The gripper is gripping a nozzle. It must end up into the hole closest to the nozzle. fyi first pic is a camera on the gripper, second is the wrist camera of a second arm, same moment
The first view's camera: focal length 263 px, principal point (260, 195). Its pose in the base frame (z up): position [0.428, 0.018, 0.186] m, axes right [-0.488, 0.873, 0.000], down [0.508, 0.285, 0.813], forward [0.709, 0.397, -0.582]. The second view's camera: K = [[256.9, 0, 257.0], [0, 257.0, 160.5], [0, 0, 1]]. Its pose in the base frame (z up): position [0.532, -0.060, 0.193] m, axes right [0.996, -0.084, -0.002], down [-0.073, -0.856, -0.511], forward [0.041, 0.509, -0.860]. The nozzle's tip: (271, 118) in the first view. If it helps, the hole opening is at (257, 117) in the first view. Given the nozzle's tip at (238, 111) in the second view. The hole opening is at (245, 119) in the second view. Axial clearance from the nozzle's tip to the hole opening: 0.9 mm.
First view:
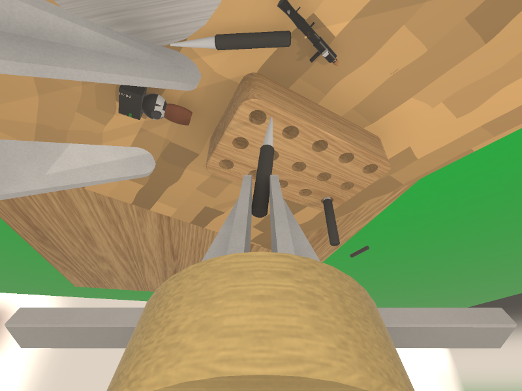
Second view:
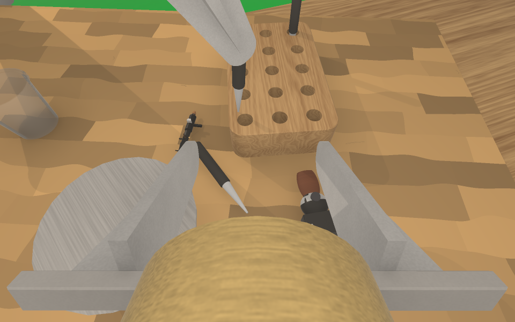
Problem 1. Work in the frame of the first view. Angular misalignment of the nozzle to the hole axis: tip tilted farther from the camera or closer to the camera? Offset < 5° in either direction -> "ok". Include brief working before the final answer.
If it were straight, the nozzle would be seen about 38° from end-on
It's seen about 39° from end-on
Its tail end leans 39 - 38 = 1° farther from the camera, so its tip points closer to the camera
Final answer: ok

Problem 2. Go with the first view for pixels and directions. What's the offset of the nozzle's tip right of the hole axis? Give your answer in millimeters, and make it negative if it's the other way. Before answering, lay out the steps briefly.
Tip at (271, 118), hole at (257, 117)
Gap along the axis ≈ 0.9 mm
Pushed straight in, it lands at (271, 117)
Its miss has a component of 13.8 px right
Scale that way ≈ 1.42 px/mm
Offset = 13.8 / 1.42 = 9.7 mm
Final answer: 9.7

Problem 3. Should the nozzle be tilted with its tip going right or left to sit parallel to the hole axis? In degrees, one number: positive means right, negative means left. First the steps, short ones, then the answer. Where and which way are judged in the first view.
Tip at (271, 118)
50 mm back along its center line: (264, 172)
If it were straight, that would be at (273, 172)
The difference has a component of 9.1 px left
At about 1.69 px/mm, that's 9.1 / 1.69 = 5.4 mm
Its tail end leans asin(5.4 / 50) = 6° that way, so its tip points right
Final answer: -6
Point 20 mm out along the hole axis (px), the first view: (257, 136)
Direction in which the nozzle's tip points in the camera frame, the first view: [0.11, -0.82, 0.56]
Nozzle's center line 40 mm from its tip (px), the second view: (238, 75)
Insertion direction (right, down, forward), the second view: [0.00, 0.51, 0.86]
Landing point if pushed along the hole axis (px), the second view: (238, 112)
